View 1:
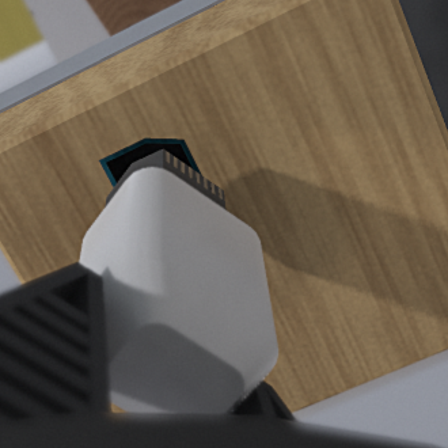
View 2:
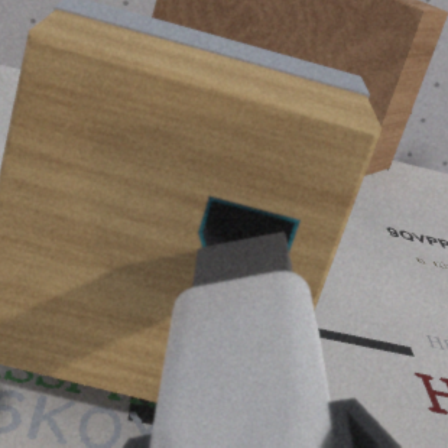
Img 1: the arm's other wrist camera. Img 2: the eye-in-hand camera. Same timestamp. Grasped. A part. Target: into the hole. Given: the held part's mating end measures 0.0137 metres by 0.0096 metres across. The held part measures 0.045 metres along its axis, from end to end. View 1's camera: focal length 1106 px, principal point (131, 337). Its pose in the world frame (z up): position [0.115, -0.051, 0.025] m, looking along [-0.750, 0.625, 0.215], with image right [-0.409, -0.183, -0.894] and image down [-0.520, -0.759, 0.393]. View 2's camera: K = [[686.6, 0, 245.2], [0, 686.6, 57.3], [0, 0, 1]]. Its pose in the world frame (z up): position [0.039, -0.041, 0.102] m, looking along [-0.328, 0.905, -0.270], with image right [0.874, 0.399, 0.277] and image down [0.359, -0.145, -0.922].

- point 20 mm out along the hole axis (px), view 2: (243, 316)
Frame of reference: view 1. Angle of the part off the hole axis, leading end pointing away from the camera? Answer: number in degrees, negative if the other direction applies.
-1
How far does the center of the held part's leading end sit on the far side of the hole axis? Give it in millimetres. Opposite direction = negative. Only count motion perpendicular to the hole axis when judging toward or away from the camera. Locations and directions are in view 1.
-1.3
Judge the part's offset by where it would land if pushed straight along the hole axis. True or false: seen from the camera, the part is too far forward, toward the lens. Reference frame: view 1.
True
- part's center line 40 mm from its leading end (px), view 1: (171, 356)
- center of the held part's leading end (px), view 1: (171, 197)
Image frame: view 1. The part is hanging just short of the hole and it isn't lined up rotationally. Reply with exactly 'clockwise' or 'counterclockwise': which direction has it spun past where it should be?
counterclockwise
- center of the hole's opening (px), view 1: (162, 191)
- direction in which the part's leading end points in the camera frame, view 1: [0.03, -0.50, 0.87]
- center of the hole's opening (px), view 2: (245, 237)
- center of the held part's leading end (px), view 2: (247, 266)
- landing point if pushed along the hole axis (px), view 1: (169, 181)
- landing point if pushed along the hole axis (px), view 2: (247, 246)
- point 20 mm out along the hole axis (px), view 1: (167, 253)
